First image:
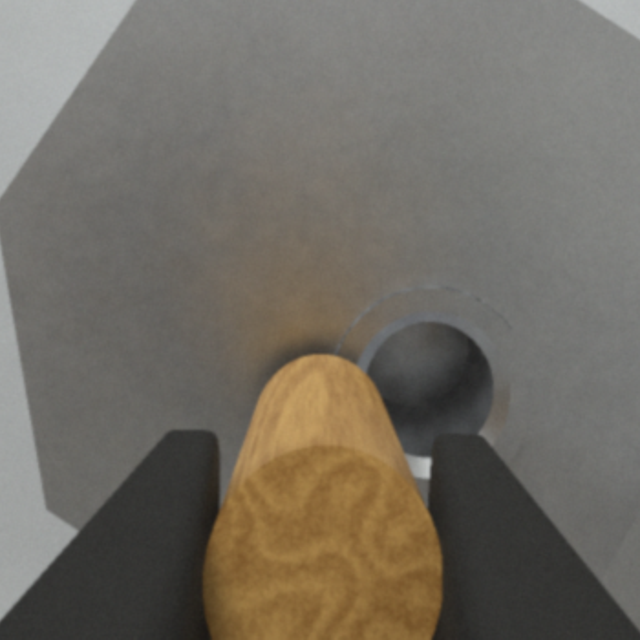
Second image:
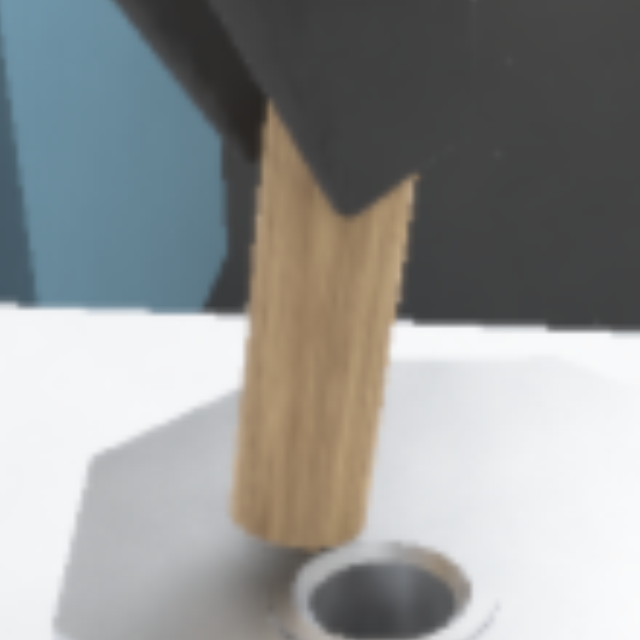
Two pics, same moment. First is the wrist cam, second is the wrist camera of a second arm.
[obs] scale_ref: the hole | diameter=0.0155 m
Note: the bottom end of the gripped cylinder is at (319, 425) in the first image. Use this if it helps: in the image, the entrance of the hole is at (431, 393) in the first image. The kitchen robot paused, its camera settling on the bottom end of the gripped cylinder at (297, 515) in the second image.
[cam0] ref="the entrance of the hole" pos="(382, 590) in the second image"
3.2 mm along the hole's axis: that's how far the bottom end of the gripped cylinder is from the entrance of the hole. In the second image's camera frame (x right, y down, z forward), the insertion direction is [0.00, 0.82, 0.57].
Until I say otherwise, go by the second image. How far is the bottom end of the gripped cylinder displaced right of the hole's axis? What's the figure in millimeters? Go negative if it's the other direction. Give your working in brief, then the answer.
Leading end at (297, 515), hole at (382, 590)
Gap along the axis ≈ 3.2 mm
Pushed straight in, it lands at (298, 540)
Its miss has a component of 82.2 px left
Scale that way ≈ 9.35 px/mm
Offset = 82.2 / 9.35 = 8.8 mm
Answer: -8.8
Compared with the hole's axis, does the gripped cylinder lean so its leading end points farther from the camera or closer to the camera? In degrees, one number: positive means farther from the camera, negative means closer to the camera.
-6
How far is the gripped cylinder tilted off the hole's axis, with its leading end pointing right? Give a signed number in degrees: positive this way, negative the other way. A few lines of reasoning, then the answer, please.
Leading end at (297, 515)
30 mm back along its center line: (329, 248)
If it were straight, that would be at (287, 256)
The difference has a component of 41.8 px right
At about 10.15 px/mm, that's 41.8 / 10.15 = 4.1 mm
Its back end leans asin(4.1 / 30) = 8° that way, so its leading end points left
Answer: -8
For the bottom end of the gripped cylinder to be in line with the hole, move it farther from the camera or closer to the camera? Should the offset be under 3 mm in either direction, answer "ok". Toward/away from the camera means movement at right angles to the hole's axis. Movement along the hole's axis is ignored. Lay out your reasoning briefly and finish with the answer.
The second image: leading end at (297, 515), hole at (382, 590)
The first image: leading end at (319, 425), hole at (431, 393)
Let g be the gap along the axis, d the offset away from the second image's camera, and s the offset to the right in the second image
s ≈ -8.8 mm
In the second image it looks 8.1 mm out along the axis: 0.82 g + 0.57 d + 0.02 s = 8.1
In the first image it looks -1.6 mm out along the axis: 0.33 g - 0.77 d - 0.55 s = -1.6
Solving: g = 3.3 mm, d = 9.8 mm
Answer: closer
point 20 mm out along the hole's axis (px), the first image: (458, 464)
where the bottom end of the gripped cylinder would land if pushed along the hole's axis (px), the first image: (319, 415)
